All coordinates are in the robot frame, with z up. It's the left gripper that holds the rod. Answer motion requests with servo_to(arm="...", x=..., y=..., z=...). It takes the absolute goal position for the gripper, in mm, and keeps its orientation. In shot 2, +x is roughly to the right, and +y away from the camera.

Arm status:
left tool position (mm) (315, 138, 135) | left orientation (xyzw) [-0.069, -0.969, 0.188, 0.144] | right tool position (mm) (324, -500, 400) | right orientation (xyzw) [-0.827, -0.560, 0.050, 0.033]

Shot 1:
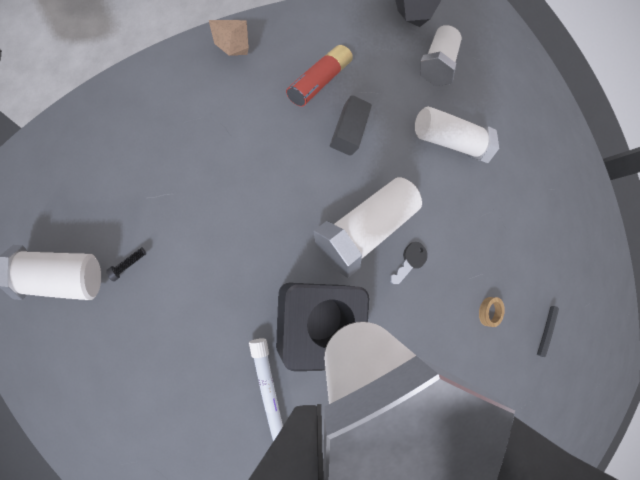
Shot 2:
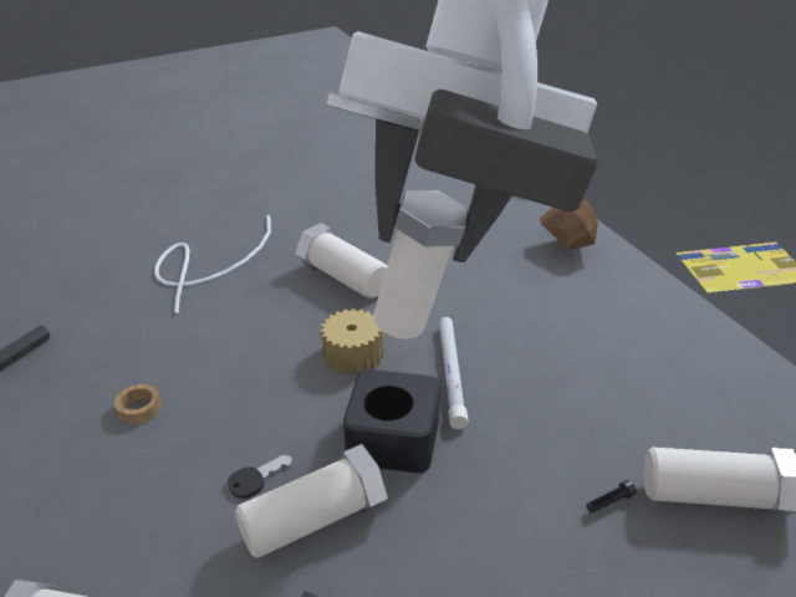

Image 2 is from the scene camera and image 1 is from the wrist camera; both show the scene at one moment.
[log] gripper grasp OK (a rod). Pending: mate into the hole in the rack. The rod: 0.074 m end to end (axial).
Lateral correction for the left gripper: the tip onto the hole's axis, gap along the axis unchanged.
servo_to(arm="left", x=308, y=136, z=135)

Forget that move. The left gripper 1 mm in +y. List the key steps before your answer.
Now at (315, 138, 135)
Move by (0, 1, 0)
x: 315 + 0 = 315
y: 138 + 1 = 139
z: 135 + 0 = 135
Final answer: servo_to(arm="left", x=315, y=139, z=135)
